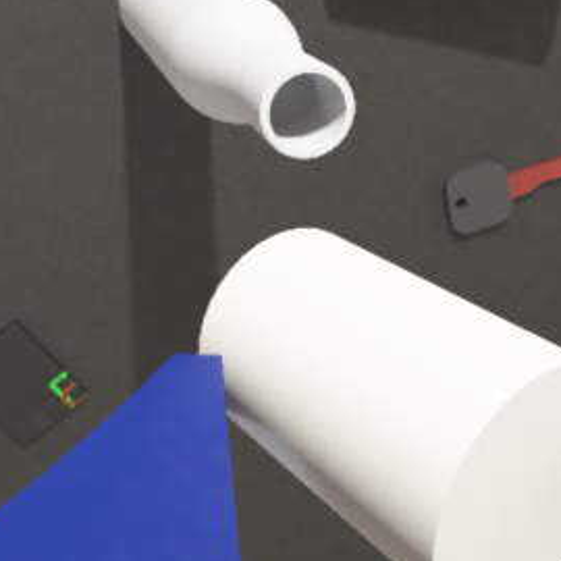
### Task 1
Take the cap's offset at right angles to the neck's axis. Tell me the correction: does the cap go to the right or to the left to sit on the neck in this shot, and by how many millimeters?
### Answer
To the right, 14.4 millimeters

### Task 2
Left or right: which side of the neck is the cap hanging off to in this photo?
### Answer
left

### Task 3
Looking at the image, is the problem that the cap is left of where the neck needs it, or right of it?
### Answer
It's left of it.

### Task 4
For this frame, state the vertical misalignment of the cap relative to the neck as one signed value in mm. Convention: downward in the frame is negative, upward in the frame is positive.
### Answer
-8.8 mm

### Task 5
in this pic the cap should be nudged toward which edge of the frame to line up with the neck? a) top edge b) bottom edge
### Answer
a

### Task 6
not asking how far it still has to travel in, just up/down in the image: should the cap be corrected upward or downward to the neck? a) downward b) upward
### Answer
b

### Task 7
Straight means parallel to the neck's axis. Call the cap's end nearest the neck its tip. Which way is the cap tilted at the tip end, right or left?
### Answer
Left

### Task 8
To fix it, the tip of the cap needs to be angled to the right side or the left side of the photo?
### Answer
It needs to be angled to the right side.

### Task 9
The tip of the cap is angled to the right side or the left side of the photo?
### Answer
It is angled to the left side.
